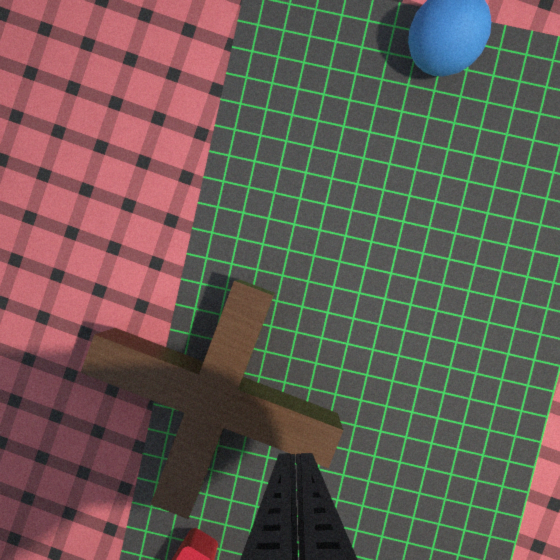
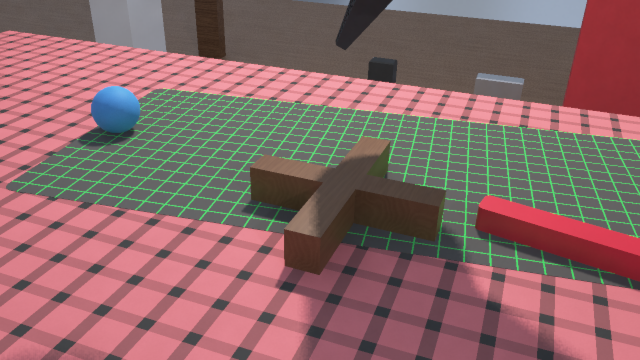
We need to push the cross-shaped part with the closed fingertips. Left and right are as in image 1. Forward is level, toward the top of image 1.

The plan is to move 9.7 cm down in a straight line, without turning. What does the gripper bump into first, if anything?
The cross-shaped part
